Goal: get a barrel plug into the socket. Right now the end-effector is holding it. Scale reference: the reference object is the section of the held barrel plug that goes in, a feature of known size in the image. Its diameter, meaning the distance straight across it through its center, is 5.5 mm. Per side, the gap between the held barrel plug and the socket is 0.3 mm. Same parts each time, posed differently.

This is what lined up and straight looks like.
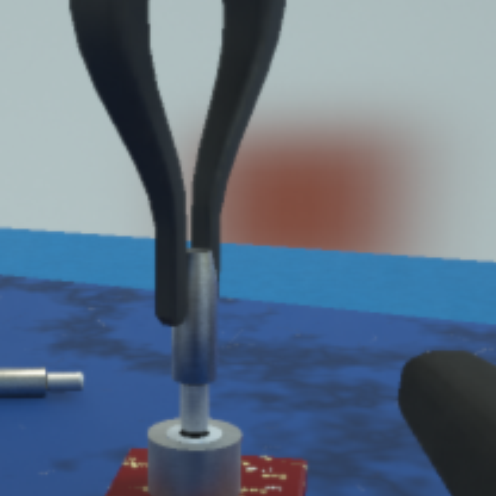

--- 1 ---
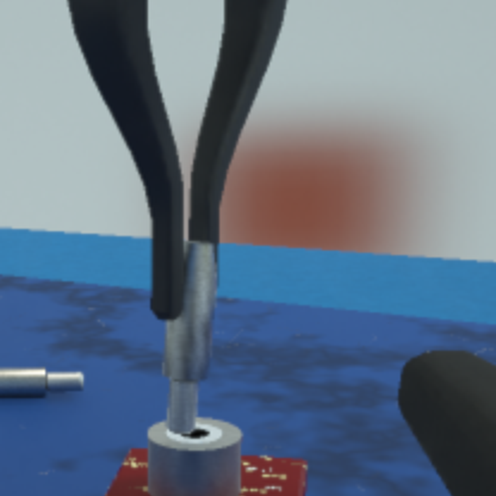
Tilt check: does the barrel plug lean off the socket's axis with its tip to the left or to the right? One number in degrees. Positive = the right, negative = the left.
-5
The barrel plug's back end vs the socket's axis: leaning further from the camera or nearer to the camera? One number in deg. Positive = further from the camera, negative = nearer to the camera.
5
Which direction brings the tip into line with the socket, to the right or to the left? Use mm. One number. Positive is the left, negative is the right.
-2.7
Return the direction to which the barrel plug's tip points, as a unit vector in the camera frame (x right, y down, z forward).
[-0.05, 0.97, 0.23]

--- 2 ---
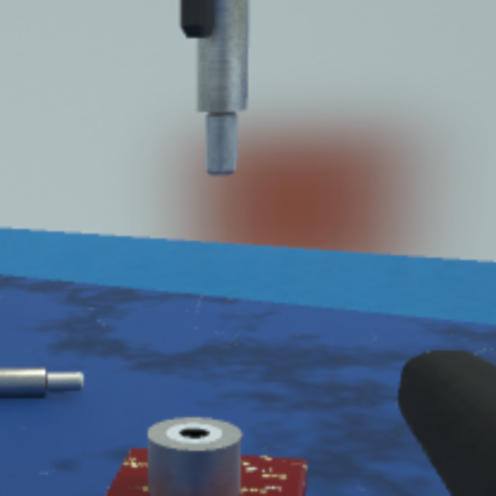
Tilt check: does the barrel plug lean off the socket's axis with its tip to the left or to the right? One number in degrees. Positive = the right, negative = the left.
0
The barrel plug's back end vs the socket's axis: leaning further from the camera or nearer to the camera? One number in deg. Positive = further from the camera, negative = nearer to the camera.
0
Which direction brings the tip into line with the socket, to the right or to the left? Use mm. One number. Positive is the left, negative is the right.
4.3
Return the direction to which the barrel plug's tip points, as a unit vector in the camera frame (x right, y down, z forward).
[0.05, 0.95, 0.31]

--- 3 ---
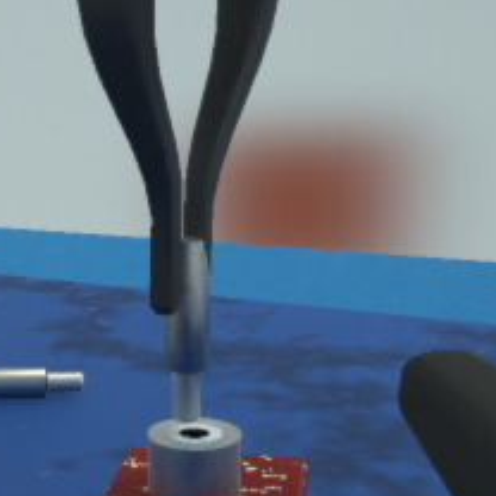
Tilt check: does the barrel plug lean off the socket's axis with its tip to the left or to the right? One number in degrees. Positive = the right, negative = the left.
0
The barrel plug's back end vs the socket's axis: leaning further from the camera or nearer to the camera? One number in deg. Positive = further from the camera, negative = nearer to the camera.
0
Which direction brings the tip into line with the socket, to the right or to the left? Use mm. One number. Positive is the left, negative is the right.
-1.5
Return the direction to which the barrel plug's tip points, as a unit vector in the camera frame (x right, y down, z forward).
[0.05, 0.95, 0.31]

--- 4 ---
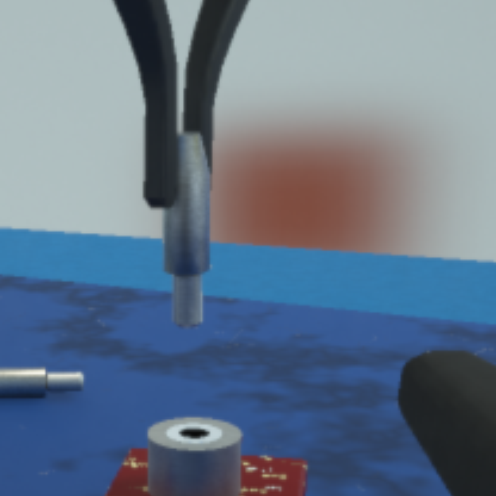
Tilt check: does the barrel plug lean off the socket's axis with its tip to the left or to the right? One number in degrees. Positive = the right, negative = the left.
1
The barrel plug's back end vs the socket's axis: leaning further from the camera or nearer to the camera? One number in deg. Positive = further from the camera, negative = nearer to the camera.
-3
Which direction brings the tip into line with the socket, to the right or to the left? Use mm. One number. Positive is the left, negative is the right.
-1.3
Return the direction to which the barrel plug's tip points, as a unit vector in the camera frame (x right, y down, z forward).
[0.08, 0.93, 0.35]

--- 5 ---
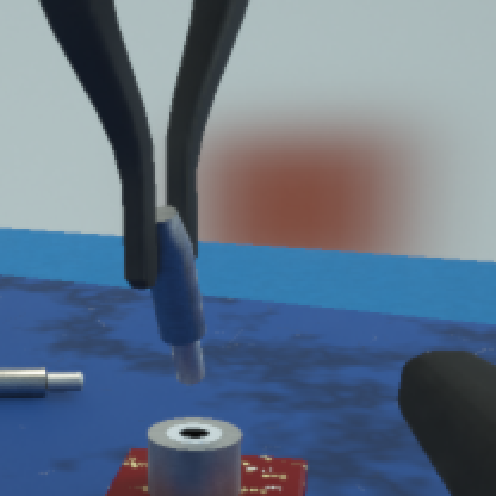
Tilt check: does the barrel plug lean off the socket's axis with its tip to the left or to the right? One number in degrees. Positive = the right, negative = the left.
9
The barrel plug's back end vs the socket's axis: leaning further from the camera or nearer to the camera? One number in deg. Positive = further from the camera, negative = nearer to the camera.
-19
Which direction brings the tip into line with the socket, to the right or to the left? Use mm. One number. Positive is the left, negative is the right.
-0.5
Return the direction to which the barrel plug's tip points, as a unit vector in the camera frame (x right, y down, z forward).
[0.25, 0.79, 0.56]
